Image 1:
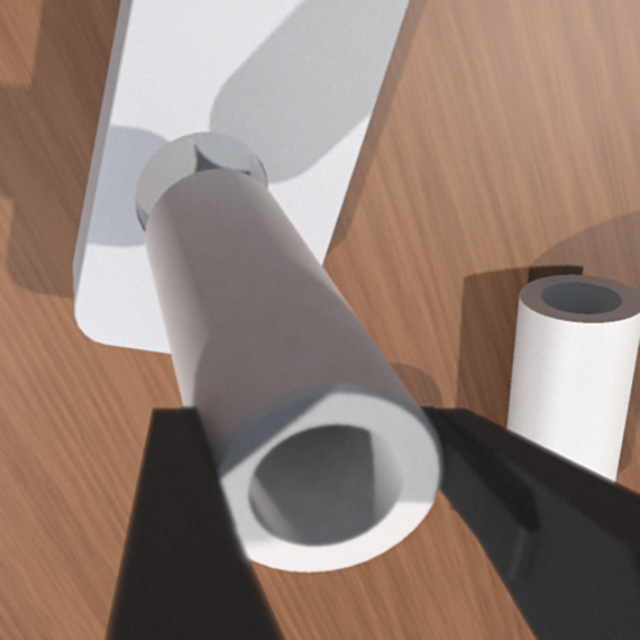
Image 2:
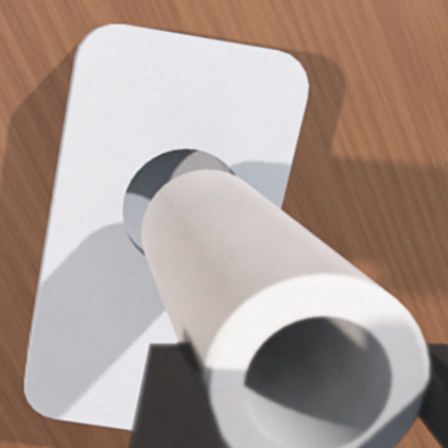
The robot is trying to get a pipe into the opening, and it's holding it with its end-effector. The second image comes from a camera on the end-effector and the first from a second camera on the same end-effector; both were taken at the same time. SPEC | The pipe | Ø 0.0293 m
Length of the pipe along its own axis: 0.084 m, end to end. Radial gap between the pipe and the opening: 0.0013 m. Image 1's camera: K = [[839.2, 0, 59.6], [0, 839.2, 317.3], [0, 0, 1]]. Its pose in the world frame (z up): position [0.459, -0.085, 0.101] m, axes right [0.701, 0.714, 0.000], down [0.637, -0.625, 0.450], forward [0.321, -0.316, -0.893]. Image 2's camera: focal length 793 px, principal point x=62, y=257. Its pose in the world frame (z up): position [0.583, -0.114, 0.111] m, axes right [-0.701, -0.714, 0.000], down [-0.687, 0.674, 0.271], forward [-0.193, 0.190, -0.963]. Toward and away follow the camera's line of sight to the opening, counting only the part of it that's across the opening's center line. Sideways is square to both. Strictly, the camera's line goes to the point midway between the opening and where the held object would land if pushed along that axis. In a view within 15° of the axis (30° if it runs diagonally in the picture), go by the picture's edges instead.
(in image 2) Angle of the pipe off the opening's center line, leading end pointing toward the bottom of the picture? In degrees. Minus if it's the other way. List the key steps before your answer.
Leading end at x=204, y=232
50 mm back along its center line: x=254, y=300
If it were straight, that would be at x=255, y=302
The difference has a component of 2.0 px toward the top of the picture
At about 5.58 px/mm, that's 2.0 / 5.58 = 0.4 mm
Its tail end leans asin(0.4 / 50) = 0° that way
Answer: 0

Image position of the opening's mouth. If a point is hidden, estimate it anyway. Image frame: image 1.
x=201, y=197

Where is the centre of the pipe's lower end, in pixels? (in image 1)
x=213, y=235

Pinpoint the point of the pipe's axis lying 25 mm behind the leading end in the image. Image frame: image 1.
x=235, y=284

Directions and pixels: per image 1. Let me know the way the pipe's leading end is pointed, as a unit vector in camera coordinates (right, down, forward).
[0.00, -0.46, 0.89]

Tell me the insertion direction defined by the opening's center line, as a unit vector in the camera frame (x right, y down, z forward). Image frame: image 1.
[0.00, -0.45, 0.89]

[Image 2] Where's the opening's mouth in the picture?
x=183, y=209

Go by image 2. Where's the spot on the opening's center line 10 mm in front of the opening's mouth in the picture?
x=189, y=218

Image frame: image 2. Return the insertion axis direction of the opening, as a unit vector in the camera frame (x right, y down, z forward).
[0.00, -0.27, 0.96]

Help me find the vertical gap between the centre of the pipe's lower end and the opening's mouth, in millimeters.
24.8

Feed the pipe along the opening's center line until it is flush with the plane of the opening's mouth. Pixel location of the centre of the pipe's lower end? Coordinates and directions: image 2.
x=188, y=209

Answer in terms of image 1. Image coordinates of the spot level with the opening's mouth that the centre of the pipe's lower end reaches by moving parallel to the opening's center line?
x=196, y=197
